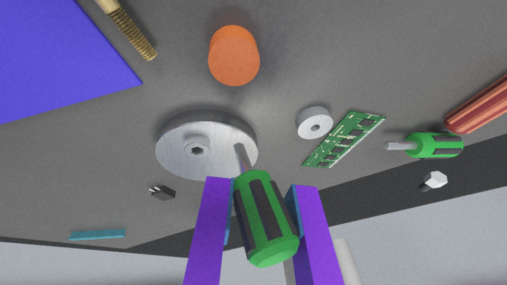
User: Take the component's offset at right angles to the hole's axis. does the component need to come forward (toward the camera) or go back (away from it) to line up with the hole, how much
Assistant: back, 11.4 mm

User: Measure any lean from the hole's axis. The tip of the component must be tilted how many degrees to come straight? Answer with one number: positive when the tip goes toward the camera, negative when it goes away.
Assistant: +8°

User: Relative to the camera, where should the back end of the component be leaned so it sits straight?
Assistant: Away from the camera

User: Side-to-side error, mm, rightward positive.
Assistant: 29.9 mm

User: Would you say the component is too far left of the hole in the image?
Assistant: No

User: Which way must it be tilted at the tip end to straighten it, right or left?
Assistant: right
